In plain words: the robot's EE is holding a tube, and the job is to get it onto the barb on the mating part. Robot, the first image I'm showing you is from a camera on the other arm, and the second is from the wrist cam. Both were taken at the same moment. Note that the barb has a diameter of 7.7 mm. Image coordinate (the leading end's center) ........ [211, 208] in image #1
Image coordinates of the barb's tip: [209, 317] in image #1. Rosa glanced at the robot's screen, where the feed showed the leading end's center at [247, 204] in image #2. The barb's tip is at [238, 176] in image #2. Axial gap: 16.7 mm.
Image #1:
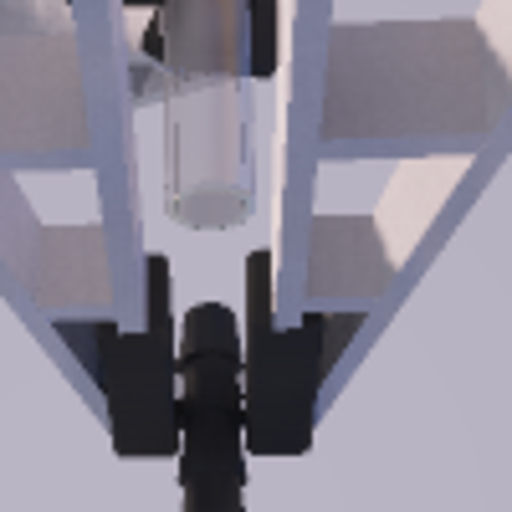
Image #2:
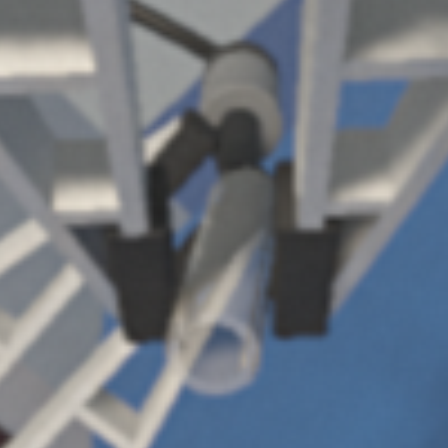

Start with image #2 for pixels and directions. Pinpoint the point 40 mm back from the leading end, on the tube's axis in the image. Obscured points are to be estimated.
[215, 341]

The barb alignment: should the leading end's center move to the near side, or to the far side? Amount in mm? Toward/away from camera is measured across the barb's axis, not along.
Far side, 1 mm

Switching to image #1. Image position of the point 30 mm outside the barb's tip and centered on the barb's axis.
[206, 113]

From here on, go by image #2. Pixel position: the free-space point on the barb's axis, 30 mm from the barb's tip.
[237, 242]

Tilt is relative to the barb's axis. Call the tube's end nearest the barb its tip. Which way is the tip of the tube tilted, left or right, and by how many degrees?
Right, 5 degrees

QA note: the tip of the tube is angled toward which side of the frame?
Right

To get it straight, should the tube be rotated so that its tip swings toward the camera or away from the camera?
Away from the camera

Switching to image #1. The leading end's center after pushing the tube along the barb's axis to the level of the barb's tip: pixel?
[213, 325]

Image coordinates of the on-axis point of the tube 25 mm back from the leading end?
[206, 32]

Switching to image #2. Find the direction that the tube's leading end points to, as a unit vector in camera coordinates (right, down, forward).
[0.14, -0.55, 0.82]

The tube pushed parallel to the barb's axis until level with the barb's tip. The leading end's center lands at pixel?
[247, 170]
